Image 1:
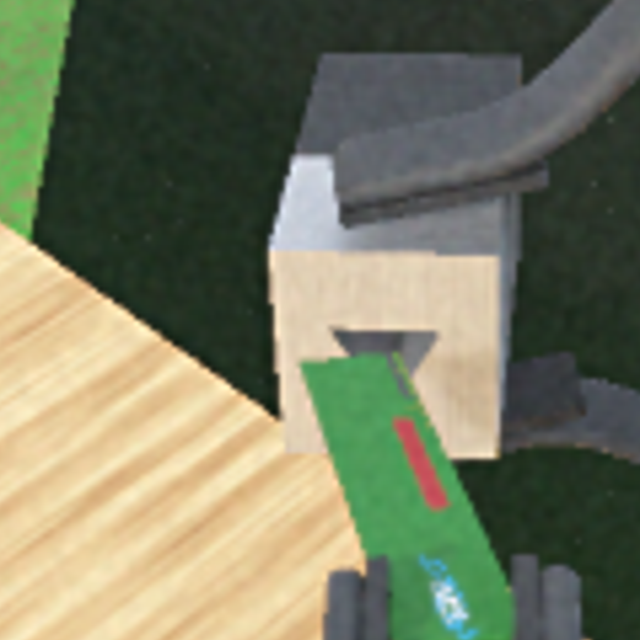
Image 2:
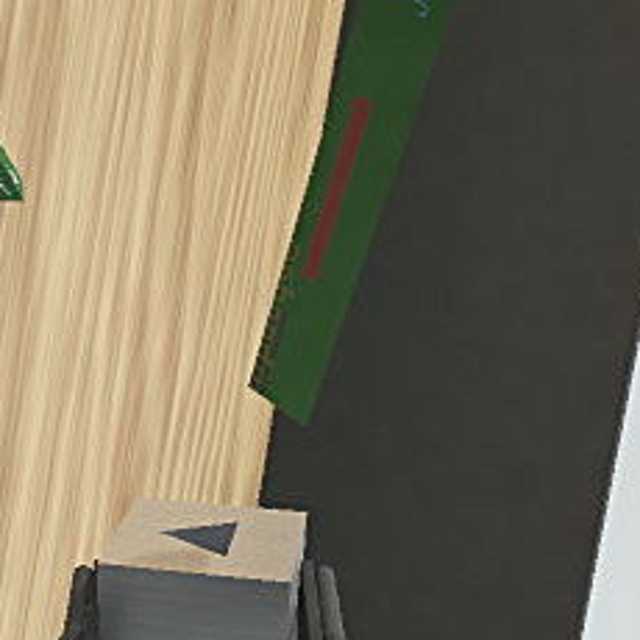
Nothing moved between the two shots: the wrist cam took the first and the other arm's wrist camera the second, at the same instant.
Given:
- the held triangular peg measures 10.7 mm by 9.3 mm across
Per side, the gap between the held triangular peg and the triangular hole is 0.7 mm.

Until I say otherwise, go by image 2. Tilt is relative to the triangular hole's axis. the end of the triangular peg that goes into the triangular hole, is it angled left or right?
left
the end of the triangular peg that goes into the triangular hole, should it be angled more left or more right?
right
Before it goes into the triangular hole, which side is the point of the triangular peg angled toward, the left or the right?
It's angled toward the left.
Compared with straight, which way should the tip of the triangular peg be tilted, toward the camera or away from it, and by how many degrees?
Toward the camera, 16°
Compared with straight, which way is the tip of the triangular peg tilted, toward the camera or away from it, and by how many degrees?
Away from the camera, 16°
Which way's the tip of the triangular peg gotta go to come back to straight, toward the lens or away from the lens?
Toward
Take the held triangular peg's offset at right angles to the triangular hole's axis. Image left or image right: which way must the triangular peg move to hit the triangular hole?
Image left
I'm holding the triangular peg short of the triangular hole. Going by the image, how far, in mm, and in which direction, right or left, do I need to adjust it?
10.8 mm, left
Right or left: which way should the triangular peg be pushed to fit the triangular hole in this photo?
It should be pushed to the left.
